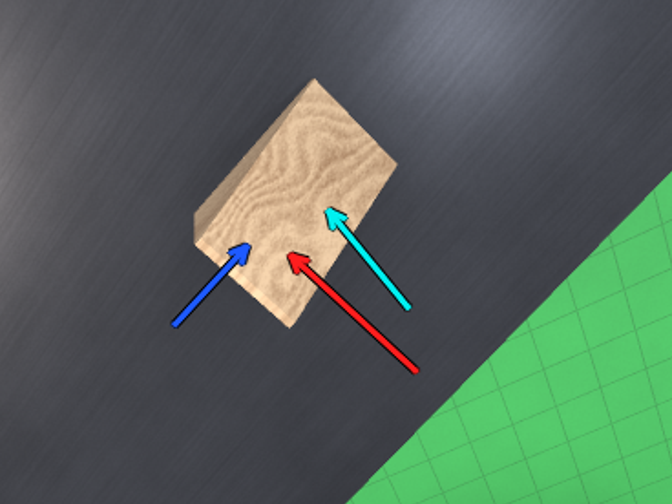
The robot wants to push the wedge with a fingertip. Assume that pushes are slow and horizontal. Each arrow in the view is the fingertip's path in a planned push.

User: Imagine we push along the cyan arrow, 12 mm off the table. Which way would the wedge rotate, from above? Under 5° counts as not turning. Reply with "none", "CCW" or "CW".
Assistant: CCW
